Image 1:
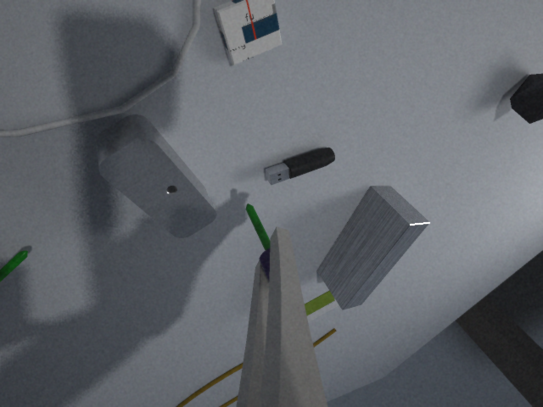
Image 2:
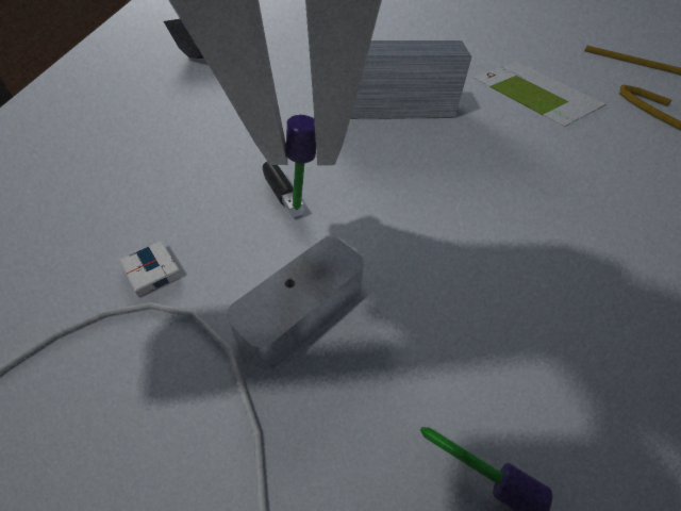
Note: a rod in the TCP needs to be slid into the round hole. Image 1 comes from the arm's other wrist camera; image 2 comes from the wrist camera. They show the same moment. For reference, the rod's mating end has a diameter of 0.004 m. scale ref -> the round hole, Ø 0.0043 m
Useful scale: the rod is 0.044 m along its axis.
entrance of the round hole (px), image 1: (171, 189)
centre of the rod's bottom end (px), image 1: (247, 204)
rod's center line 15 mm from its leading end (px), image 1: (259, 228)
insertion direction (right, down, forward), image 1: [-0.42, -0.65, 0.64]
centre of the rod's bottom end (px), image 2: (296, 209)
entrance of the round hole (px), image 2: (290, 283)
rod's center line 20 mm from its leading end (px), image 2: (299, 174)
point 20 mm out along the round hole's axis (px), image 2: (286, 252)
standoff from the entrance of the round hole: 8.5 mm
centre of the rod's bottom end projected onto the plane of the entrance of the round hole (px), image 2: (297, 222)
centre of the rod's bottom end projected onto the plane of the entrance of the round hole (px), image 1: (241, 193)
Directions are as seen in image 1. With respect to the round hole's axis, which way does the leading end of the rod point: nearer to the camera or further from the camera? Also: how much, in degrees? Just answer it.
nearer, 6°
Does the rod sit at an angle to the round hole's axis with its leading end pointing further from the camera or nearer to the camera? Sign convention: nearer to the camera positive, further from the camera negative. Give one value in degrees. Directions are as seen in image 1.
6
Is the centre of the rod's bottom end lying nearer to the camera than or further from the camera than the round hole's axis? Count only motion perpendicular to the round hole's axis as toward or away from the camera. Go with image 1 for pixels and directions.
further
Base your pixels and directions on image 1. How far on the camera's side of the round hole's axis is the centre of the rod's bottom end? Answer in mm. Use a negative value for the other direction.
-20.6
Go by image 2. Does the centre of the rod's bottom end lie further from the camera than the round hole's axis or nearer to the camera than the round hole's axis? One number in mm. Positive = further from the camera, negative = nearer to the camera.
34.9
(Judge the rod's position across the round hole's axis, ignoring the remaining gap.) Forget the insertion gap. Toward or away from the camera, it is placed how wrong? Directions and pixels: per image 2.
Too far away from the camera
